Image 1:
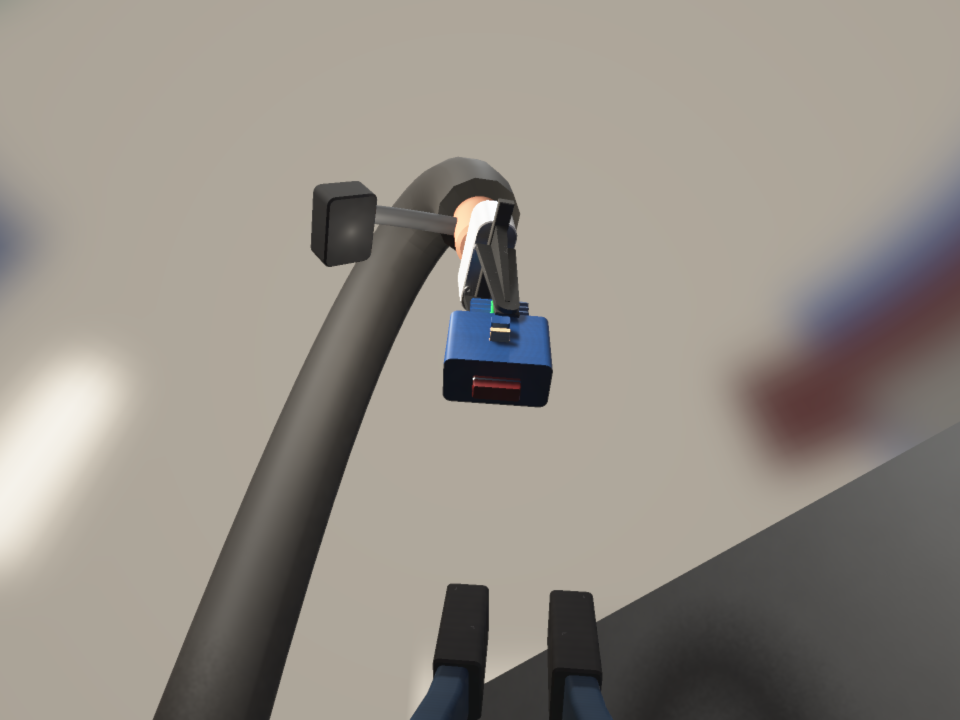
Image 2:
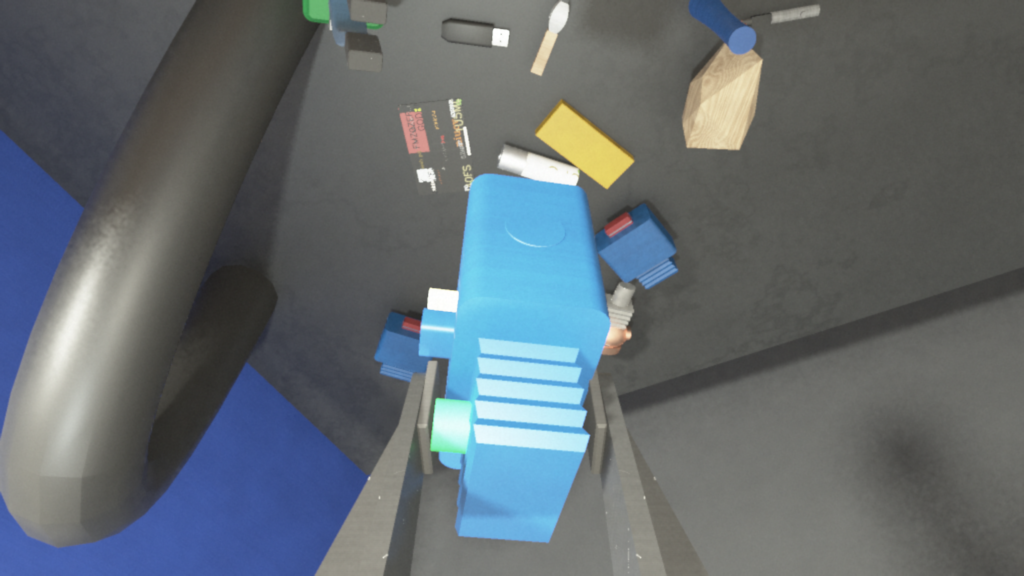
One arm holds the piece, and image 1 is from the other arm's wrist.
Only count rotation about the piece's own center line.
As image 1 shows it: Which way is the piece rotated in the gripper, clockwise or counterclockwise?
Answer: Counterclockwise
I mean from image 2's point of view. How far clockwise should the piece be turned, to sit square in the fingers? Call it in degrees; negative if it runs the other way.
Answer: -8.7
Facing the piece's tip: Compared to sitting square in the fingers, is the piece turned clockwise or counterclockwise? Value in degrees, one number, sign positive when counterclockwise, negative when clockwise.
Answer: 8.7
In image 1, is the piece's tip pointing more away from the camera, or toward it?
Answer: Toward
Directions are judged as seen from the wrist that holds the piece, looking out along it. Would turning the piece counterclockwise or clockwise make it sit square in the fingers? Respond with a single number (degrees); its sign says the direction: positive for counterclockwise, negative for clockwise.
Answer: 8.7
